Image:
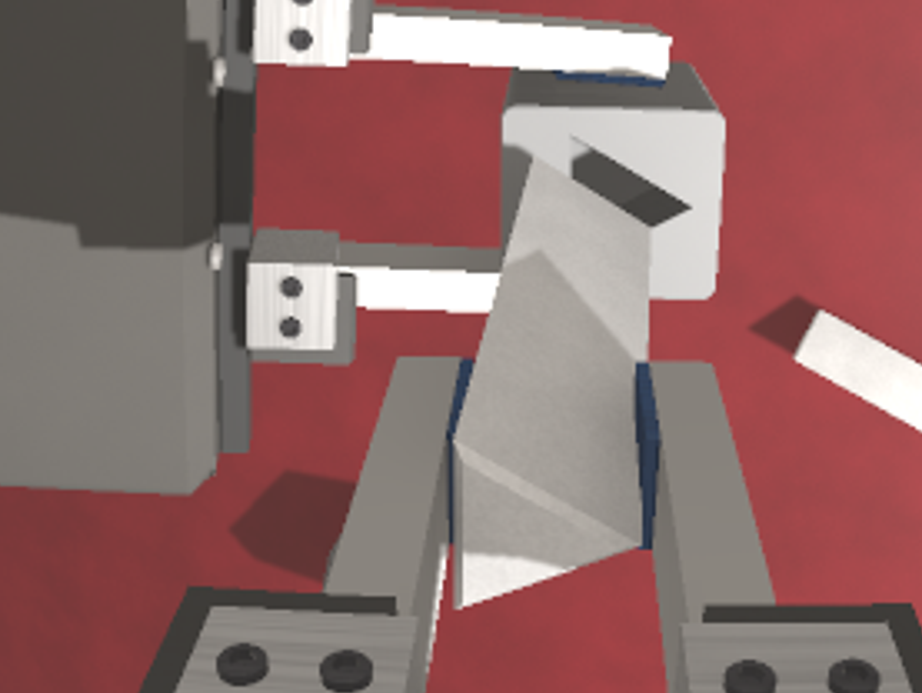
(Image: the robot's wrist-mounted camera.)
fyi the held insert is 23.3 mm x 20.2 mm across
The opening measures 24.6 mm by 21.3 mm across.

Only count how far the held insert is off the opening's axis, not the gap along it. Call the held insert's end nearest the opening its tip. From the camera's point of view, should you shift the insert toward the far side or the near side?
The near side

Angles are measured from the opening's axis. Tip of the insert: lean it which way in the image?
Left

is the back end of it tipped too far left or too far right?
left

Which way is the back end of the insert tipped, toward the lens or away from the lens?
Away from the lens

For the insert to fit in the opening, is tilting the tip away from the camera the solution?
Yes

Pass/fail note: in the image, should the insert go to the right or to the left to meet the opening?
To the right

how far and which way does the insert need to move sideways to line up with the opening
6.9 mm right

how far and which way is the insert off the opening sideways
6.9 mm left
